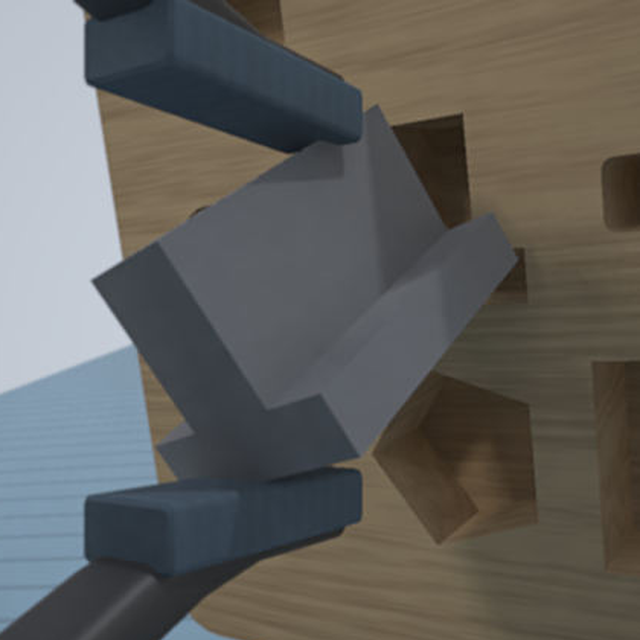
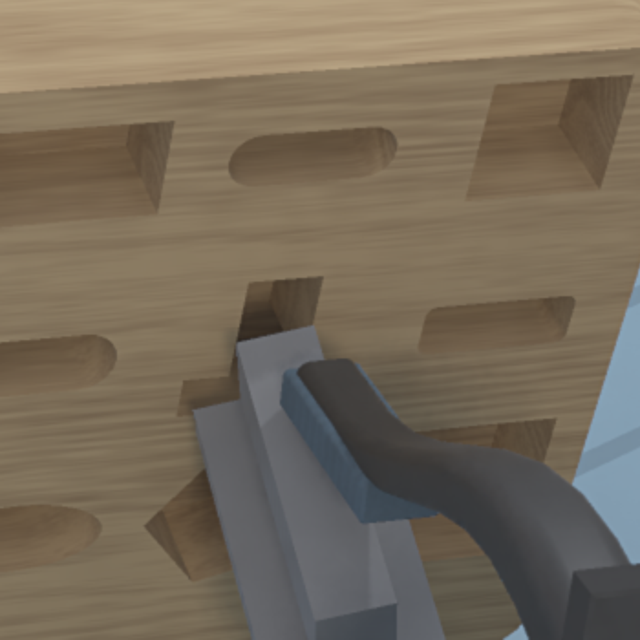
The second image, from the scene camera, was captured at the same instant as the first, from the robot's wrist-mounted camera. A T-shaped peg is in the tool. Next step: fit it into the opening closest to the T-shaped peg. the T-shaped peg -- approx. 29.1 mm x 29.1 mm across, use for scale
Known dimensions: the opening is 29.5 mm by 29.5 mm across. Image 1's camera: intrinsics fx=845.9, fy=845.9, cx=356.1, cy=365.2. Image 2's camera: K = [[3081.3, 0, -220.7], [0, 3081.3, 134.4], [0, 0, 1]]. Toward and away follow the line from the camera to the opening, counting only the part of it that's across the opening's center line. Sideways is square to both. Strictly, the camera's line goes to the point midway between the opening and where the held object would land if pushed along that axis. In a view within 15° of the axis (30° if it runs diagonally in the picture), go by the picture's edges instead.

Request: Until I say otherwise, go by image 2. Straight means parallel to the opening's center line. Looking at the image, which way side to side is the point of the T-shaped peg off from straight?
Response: Right
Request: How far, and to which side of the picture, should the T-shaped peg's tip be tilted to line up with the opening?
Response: 9° to the left
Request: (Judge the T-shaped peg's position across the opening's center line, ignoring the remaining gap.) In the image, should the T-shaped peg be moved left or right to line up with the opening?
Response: Right
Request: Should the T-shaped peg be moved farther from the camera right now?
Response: Yes
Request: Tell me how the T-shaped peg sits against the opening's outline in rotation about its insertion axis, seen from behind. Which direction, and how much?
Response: Counterclockwise, 17 degrees
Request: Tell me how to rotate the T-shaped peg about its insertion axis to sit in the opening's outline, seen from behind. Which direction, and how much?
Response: Clockwise, 17 degrees
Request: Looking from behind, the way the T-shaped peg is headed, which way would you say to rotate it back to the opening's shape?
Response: Clockwise.
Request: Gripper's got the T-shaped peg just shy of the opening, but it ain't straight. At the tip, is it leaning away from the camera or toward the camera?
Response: Toward
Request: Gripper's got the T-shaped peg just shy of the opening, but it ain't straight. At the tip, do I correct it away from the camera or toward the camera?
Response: Away
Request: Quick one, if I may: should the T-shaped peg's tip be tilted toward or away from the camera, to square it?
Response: Away
